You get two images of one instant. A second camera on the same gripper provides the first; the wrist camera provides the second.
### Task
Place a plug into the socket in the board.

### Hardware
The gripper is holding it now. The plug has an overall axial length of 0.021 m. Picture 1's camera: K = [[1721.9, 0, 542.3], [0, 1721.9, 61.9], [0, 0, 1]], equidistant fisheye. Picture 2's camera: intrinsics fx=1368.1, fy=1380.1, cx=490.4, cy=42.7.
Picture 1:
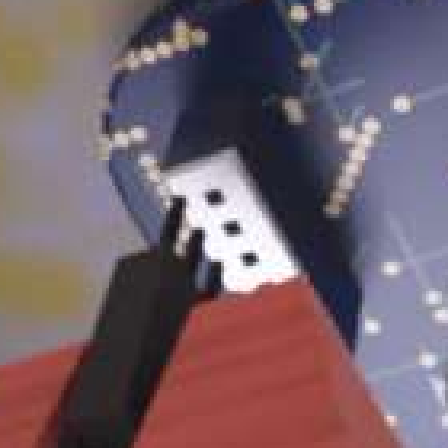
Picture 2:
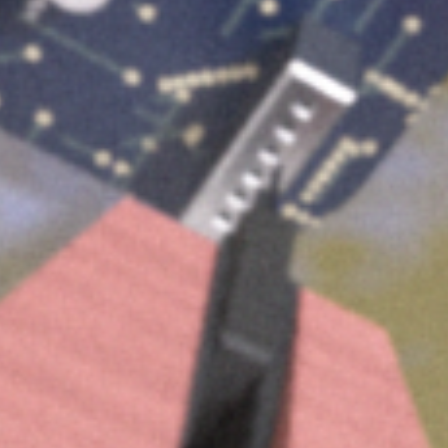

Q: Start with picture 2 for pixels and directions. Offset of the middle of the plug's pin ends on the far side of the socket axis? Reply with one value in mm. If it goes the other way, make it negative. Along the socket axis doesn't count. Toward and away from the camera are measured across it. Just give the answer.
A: 2.9
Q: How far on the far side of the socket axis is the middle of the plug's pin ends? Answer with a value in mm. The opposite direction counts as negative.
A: 2.9
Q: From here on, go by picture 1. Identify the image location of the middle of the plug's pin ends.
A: x=227, y=279
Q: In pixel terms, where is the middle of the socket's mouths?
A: x=258, y=274
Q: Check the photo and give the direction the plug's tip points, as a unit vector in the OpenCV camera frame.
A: [-0.01, -0.49, 0.87]
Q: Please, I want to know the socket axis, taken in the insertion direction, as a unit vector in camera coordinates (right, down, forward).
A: [-0.01, -0.49, 0.87]
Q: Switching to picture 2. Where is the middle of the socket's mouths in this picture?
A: x=263, y=164
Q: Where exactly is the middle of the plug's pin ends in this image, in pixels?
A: x=236, y=224
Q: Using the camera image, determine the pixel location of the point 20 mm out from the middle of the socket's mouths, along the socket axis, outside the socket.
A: x=221, y=339
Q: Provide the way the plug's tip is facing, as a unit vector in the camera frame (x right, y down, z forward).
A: [-0.01, -0.49, 0.87]
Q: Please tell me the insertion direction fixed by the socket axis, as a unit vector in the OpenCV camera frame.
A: [-0.01, -0.49, 0.87]
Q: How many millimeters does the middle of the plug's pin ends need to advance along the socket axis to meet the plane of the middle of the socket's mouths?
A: 4.3 mm
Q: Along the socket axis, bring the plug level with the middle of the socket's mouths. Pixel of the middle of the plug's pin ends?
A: x=244, y=190
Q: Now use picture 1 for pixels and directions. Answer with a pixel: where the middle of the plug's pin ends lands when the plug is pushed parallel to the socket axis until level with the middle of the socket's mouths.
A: x=237, y=238
